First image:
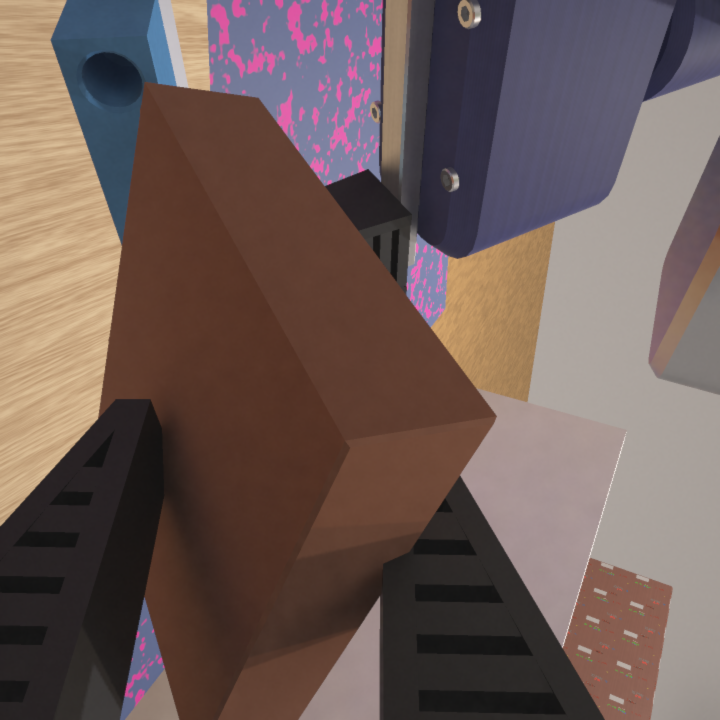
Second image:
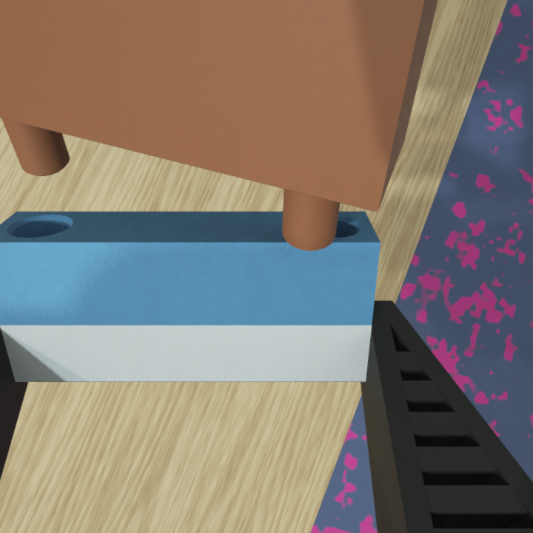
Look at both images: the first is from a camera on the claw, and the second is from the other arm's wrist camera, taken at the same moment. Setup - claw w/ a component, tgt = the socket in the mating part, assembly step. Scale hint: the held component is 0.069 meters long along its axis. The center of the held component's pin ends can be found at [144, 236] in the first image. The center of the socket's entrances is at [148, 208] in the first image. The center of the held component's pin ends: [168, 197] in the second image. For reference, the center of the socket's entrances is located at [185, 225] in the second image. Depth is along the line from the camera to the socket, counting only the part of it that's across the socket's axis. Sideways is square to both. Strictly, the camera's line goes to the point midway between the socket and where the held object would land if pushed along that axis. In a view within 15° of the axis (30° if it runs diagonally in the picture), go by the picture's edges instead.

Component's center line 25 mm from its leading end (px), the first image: [189, 341]
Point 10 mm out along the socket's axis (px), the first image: [141, 250]
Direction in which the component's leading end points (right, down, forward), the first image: [-0.43, -0.69, 0.58]
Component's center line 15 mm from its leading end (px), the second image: [153, 102]
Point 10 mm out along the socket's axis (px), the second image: [180, 158]
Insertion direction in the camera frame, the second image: [0.00, 0.90, 0.44]
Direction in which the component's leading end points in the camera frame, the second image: [-0.01, 0.69, 0.73]
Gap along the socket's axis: 4.1 mm
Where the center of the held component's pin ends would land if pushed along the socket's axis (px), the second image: [170, 223]
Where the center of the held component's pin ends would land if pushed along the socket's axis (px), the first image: [147, 220]
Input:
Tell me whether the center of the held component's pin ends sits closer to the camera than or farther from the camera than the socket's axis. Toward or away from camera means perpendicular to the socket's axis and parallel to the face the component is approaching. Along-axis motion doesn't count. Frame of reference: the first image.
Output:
Farther
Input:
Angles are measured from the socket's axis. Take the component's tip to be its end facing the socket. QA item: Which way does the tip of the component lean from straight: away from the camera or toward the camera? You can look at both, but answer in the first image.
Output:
The tip leans 8° away from the camera.
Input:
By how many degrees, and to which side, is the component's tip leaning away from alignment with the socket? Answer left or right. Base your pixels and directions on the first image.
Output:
19 degrees, left
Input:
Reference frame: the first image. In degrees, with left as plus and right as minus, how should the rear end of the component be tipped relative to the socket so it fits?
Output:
+19°
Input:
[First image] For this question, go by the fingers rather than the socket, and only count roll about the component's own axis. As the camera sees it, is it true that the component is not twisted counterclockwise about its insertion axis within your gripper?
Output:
Yes
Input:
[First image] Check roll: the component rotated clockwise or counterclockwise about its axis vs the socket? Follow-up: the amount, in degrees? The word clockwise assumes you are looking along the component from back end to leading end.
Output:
21° clockwise
